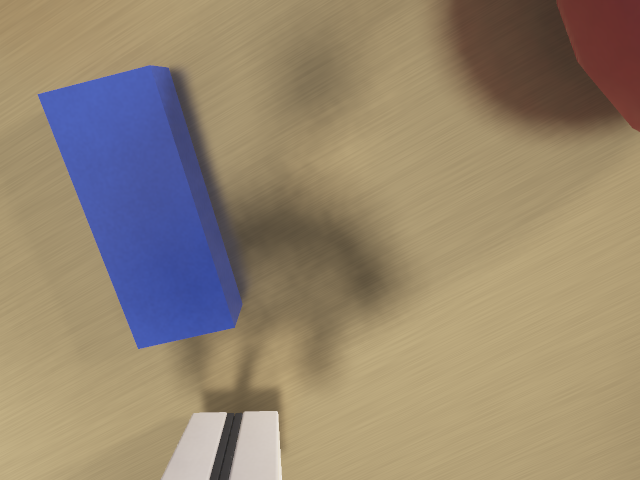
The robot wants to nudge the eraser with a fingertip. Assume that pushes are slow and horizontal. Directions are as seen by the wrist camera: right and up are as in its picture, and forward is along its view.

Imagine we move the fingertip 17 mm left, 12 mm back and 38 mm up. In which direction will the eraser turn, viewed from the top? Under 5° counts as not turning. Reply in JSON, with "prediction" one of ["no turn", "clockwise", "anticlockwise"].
{"prediction": "clockwise"}

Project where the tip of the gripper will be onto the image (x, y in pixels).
[151, 294]

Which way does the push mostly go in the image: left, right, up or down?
up

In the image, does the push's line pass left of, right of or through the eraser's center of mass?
Left of it
